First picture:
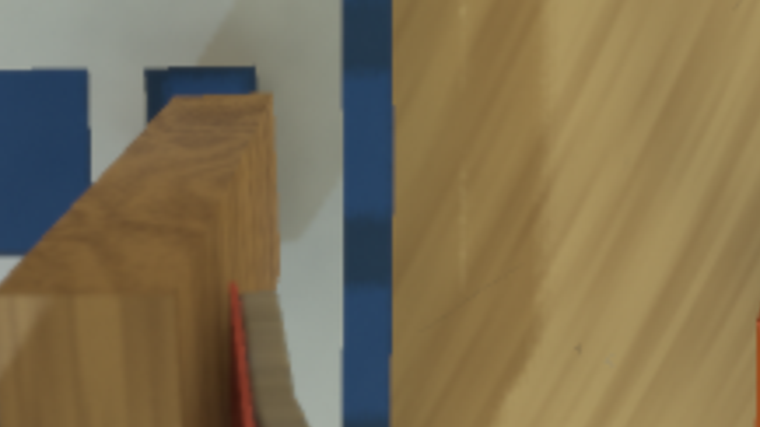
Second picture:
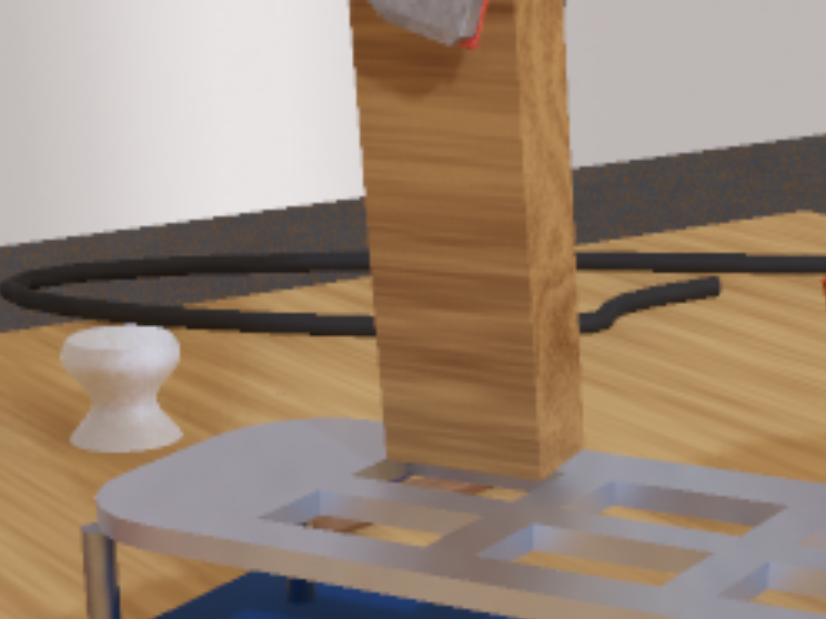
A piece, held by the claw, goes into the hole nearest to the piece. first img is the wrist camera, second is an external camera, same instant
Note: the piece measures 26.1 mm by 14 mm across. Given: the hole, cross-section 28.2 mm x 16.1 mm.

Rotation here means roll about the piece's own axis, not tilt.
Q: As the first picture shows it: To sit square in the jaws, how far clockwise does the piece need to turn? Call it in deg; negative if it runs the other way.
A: +2
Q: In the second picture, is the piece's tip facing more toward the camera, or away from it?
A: away
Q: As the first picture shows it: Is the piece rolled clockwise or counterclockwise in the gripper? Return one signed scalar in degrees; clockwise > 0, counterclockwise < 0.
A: -2
